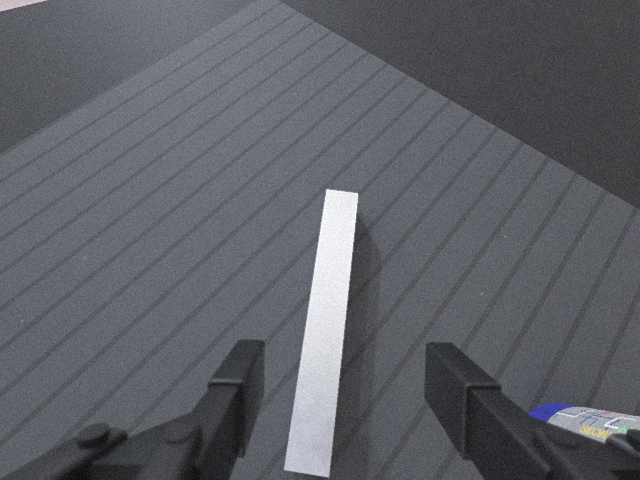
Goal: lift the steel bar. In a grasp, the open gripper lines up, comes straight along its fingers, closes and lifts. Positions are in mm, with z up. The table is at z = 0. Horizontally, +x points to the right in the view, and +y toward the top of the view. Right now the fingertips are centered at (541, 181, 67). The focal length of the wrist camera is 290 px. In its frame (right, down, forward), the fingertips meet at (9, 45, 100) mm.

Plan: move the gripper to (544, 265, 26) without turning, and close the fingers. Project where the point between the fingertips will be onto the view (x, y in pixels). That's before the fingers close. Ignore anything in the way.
(337, 210)

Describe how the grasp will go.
The fingers miss it, and close on air.

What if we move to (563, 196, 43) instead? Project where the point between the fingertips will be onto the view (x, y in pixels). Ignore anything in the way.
(388, 329)

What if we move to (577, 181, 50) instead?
(430, 368)
